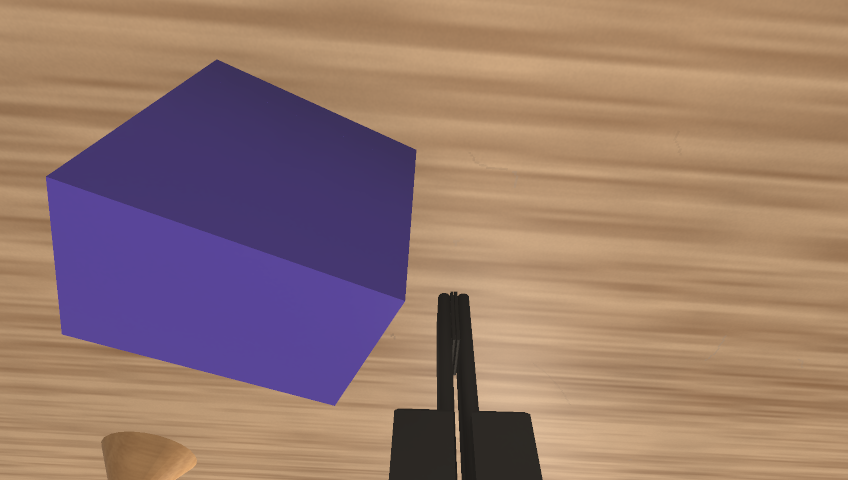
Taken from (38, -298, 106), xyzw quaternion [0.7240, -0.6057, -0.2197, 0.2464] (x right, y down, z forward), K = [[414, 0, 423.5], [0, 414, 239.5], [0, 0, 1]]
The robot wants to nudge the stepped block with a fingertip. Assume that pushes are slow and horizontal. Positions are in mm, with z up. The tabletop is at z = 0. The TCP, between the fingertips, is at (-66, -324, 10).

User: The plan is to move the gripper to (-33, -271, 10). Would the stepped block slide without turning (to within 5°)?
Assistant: Yes.

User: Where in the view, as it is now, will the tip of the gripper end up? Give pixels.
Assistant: (293, 207)

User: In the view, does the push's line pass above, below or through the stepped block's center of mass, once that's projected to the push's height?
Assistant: Through it
